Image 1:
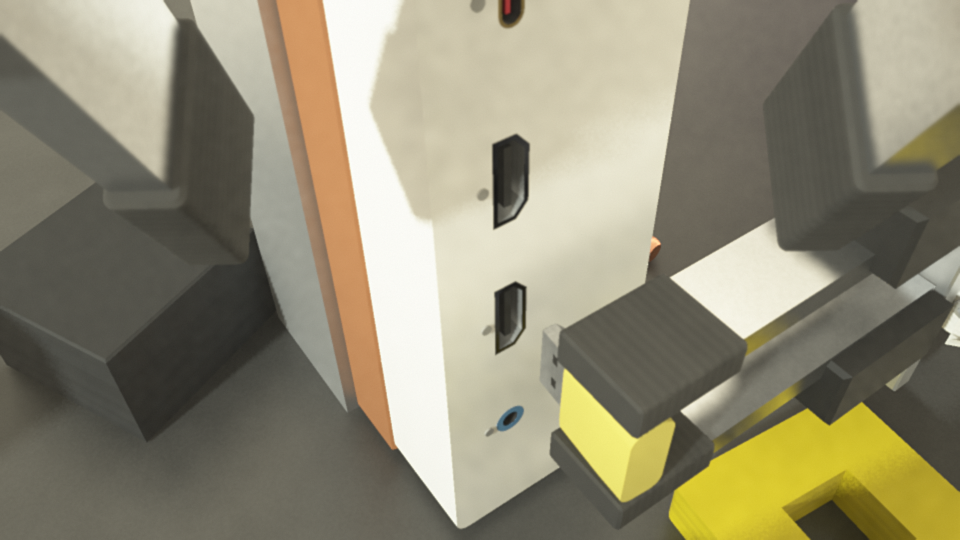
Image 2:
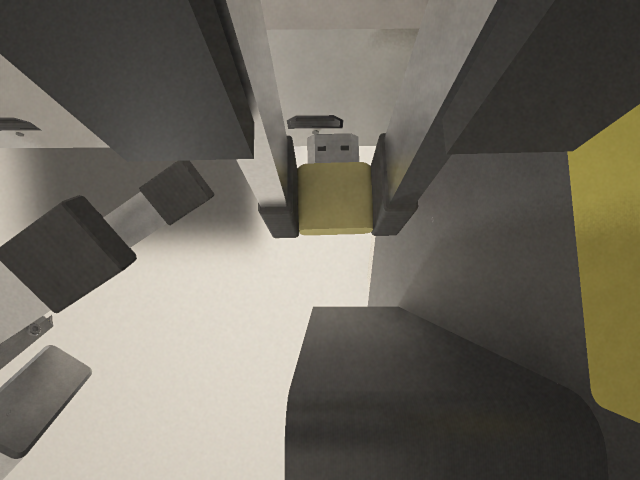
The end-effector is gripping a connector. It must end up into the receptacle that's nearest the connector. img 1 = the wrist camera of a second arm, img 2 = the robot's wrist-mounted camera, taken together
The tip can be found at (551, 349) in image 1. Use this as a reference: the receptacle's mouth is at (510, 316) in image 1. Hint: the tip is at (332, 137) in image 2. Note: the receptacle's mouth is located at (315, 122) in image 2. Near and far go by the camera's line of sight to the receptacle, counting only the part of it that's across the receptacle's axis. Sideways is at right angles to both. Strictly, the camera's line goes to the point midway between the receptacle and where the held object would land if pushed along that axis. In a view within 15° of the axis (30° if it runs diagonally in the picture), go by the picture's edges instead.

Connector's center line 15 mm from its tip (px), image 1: (602, 411)
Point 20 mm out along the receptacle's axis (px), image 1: (585, 391)
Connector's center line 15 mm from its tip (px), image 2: (334, 189)
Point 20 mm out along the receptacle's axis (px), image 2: (315, 187)
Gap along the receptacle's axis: 7 mm
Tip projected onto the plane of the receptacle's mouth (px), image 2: (332, 114)
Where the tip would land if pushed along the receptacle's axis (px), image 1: (526, 325)
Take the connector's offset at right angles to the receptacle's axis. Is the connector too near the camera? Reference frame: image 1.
No
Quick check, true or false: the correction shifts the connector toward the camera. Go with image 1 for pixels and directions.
True
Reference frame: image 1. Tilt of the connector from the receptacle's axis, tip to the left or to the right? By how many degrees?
Right, 4.1°
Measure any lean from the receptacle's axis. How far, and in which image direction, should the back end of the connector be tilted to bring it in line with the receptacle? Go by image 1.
4.1° to the right
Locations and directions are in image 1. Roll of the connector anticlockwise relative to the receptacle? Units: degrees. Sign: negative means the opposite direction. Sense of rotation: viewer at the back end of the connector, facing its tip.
0.0
